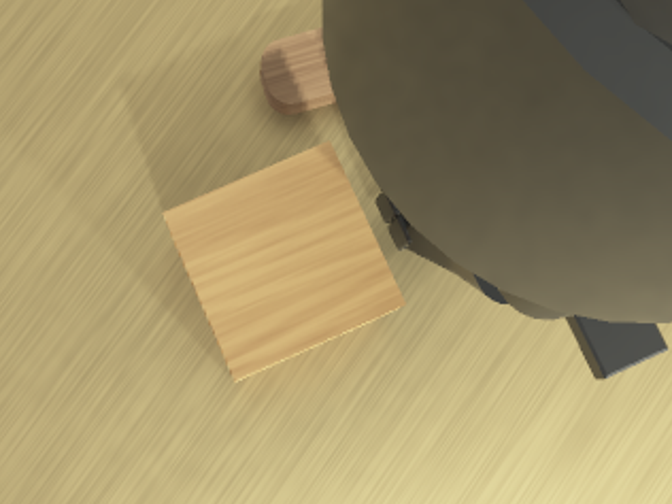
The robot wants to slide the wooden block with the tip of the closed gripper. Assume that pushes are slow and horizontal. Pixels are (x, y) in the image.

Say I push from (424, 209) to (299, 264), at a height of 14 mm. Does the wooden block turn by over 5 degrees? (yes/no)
no
